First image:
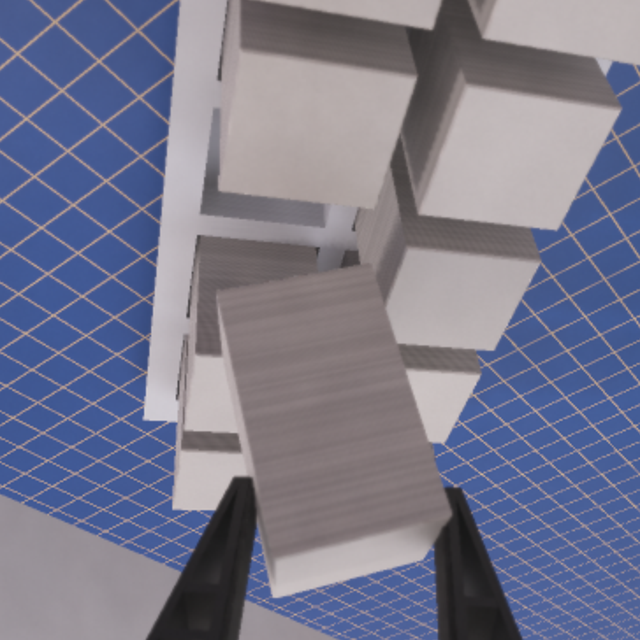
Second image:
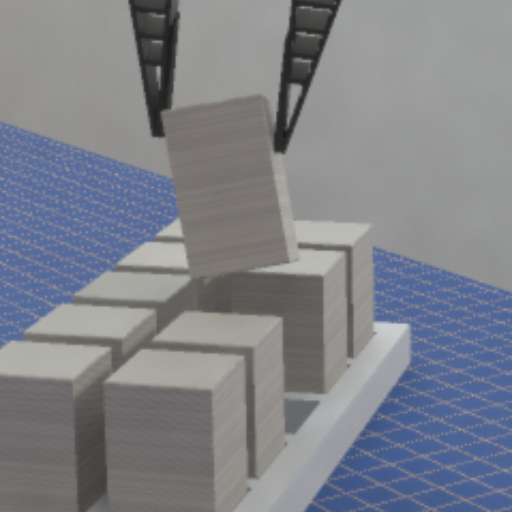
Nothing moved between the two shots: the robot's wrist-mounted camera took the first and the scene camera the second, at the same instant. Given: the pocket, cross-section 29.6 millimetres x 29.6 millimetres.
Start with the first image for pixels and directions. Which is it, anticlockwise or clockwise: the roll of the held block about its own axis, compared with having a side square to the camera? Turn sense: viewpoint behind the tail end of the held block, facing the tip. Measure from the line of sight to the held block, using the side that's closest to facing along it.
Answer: Clockwise
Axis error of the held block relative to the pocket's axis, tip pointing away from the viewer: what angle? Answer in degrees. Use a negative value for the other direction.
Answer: -13.4
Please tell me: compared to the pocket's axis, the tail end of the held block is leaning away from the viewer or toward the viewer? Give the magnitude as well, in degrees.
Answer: Away, 13.4°
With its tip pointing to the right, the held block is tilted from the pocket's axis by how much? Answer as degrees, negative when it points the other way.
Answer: -10.0
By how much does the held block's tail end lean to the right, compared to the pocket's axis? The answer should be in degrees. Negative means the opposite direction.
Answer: 10.0
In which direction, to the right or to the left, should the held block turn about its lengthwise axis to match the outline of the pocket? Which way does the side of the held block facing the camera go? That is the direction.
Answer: Right
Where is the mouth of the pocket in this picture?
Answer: (273, 172)
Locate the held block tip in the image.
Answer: (292, 314)
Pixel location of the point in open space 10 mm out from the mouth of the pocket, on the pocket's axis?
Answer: (274, 201)
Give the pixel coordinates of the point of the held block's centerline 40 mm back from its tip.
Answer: (345, 516)
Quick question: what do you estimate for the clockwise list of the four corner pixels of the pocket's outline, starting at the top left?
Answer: (213, 107), (352, 126), (325, 228), (199, 214)
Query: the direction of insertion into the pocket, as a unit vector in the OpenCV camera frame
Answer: [-0.10, -0.73, 0.68]
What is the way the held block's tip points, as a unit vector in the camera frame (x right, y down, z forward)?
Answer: [-0.26, -0.84, 0.47]
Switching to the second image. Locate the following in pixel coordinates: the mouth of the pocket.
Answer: (258, 413)
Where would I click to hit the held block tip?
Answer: (246, 270)
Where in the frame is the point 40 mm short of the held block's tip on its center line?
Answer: (221, 130)
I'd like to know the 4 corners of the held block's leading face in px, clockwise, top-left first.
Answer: (190, 280), (205, 277), (300, 260), (289, 263)
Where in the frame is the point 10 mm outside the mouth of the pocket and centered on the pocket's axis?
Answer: (257, 380)
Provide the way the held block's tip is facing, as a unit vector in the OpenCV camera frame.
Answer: [0.18, 0.98, -0.02]
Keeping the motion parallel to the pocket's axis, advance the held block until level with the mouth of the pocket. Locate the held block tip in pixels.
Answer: (250, 412)
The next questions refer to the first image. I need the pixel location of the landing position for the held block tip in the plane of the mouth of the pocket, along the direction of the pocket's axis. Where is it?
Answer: (284, 174)
